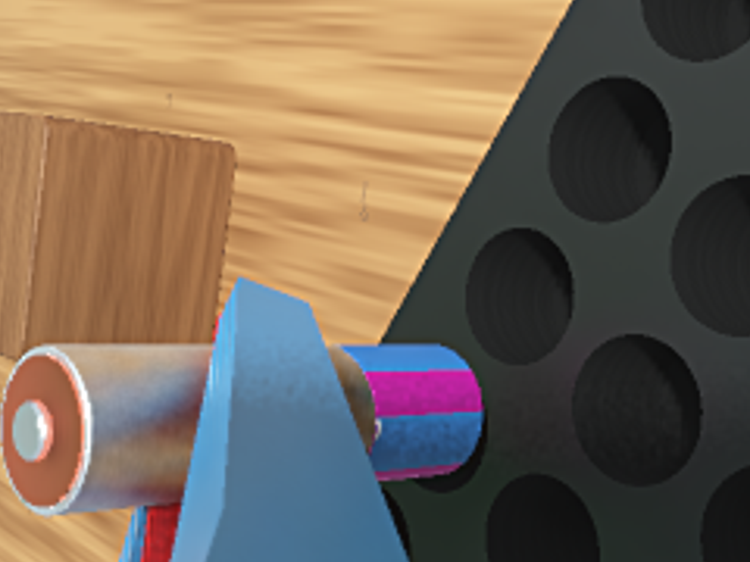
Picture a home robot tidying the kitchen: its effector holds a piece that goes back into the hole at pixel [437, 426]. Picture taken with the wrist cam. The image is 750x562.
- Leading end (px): (433, 409)
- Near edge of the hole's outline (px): (487, 425)
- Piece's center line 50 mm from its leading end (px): (39, 430)
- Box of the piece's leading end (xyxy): [386, 344, 484, 474]
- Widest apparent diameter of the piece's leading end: 130 px
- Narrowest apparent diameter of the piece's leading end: 97 px
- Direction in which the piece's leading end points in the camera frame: [0.75, 0.04, 0.66]
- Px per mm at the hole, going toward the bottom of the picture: 8.5
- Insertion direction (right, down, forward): [0.77, 0.05, 0.63]
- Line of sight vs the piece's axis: 41°
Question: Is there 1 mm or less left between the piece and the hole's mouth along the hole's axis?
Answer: No
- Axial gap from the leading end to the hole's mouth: 8 mm
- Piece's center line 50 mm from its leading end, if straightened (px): (29, 419)
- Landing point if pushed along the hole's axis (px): (483, 407)
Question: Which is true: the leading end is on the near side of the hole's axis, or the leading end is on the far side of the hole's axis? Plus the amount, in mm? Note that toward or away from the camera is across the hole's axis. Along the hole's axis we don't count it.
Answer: Near side, 7 mm
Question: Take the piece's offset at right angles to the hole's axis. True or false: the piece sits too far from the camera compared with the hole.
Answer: False
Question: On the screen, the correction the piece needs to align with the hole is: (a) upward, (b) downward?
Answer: (b) downward
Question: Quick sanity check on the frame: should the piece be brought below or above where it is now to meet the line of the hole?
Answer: Below
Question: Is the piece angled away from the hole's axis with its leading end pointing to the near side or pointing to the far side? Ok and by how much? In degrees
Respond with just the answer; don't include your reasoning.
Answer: Far side, 2°
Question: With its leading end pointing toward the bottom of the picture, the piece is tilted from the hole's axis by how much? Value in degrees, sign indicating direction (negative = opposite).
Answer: -1
